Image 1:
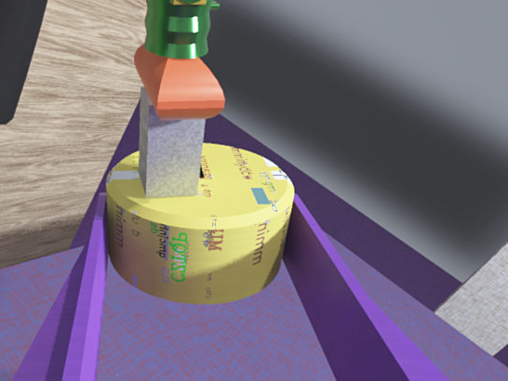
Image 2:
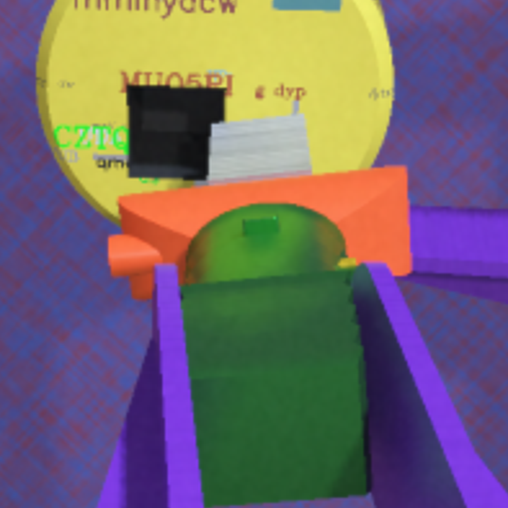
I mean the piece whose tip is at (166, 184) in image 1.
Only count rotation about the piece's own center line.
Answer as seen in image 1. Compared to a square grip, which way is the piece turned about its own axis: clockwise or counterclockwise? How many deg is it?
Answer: 8° counterclockwise

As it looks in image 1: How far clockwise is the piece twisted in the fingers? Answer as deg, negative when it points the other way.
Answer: -8

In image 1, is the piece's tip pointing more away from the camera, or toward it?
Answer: Away

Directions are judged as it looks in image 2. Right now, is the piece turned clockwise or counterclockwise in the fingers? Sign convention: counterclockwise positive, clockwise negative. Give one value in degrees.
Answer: 8
